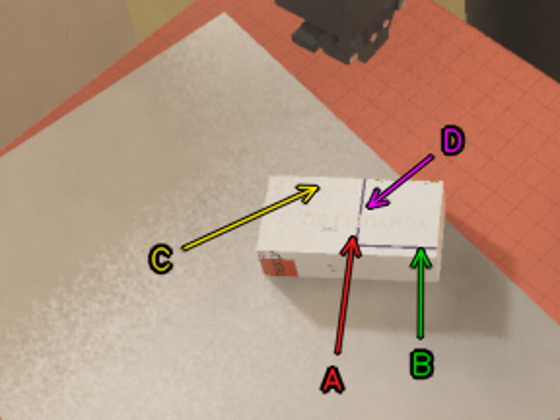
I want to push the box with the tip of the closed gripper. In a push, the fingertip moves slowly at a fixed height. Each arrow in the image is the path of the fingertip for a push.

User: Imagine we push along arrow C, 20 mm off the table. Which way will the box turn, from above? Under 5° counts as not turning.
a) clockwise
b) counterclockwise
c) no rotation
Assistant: a
